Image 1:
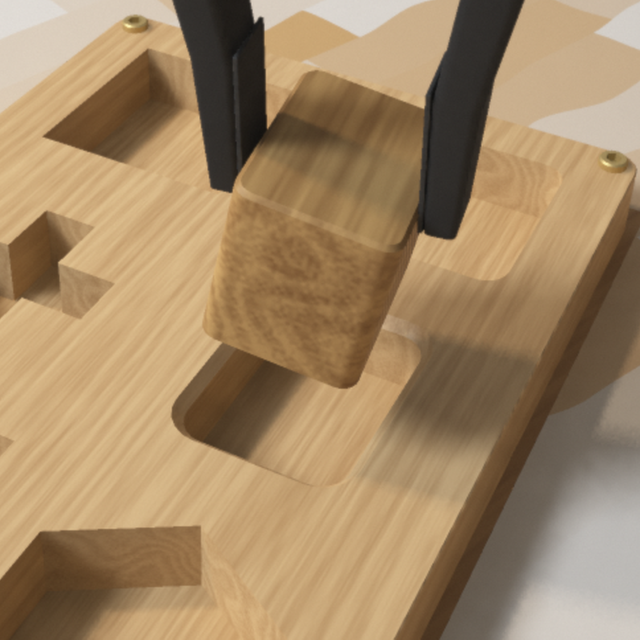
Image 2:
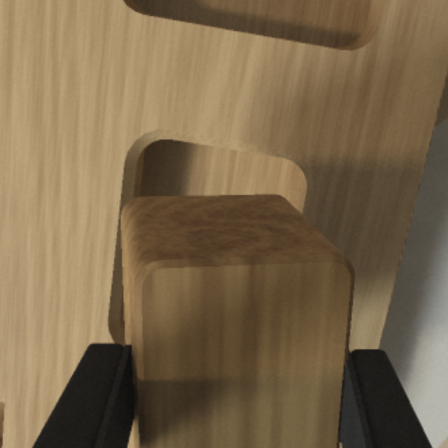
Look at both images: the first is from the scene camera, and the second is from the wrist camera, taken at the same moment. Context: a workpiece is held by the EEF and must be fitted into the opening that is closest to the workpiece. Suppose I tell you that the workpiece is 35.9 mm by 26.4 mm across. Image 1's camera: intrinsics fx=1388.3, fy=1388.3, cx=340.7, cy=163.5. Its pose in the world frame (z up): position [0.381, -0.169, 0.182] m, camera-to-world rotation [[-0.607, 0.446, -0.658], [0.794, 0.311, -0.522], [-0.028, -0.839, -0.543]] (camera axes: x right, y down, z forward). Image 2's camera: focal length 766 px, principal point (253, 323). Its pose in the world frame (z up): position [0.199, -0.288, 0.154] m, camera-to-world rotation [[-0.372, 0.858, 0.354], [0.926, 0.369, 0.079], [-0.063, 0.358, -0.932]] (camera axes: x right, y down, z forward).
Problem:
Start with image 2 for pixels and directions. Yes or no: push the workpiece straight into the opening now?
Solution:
No. Swing the workpiece's rear end 11° left, pivoting on its leading end. Turn it 8° clockwise, as seen from its rear end. Then guide it straight in.
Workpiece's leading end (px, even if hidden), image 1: (309, 293)
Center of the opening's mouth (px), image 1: (306, 377)
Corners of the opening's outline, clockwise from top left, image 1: (280, 285), (431, 337), (337, 486), (171, 421)
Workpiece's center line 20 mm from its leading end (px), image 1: (335, 205)
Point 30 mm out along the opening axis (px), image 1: (313, 242)
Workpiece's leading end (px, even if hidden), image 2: (207, 304)
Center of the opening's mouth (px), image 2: (210, 259)
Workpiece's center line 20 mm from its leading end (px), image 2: (229, 357)
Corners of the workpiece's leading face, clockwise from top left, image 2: (125, 200), (287, 197), (277, 393), (132, 403)
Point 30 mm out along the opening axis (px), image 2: (203, 318)
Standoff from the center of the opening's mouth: 20.2 mm
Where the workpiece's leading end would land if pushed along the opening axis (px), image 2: (211, 266)
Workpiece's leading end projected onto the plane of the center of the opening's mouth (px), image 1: (305, 382)
